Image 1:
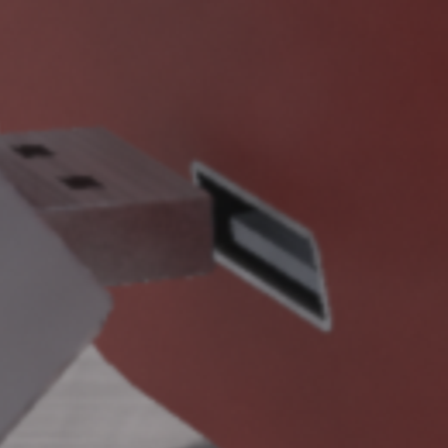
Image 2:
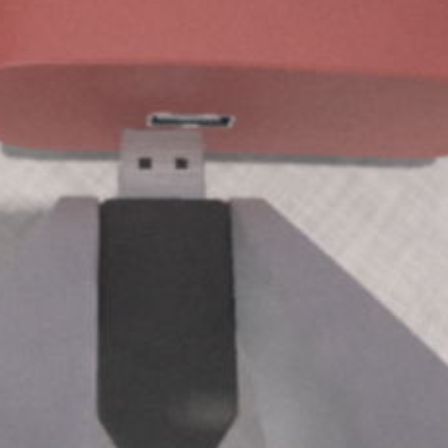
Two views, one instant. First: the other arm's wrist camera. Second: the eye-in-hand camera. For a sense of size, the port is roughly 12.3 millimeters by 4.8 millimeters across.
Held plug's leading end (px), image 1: (159, 199)
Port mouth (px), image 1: (261, 245)
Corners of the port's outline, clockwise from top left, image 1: (195, 168), (312, 240), (327, 323), (212, 249)
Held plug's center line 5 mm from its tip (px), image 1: (72, 207)
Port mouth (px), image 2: (190, 121)
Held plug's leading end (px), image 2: (161, 135)
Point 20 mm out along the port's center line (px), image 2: (193, 248)
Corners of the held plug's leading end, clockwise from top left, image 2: (121, 128), (202, 129), (198, 142), (121, 142)
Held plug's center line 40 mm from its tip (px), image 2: (166, 406)
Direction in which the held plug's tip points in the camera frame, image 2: [0.01, -0.95, 0.30]
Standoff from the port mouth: 3 mm
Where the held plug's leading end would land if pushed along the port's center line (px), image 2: (160, 116)
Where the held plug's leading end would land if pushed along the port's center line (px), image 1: (210, 185)
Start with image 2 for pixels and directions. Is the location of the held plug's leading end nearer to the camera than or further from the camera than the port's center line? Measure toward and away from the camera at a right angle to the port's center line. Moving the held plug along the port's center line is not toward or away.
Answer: Nearer
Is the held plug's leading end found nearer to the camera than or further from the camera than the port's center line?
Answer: Nearer
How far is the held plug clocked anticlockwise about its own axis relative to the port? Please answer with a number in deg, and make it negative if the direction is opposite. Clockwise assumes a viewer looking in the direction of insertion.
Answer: 0
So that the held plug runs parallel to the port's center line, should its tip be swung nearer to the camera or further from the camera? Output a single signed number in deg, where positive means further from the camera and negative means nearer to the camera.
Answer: -9
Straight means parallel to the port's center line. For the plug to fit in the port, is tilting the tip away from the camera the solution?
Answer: No
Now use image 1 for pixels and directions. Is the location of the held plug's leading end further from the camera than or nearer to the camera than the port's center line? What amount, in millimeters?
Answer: Further, 4 mm
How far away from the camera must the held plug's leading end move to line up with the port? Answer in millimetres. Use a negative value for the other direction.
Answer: -4
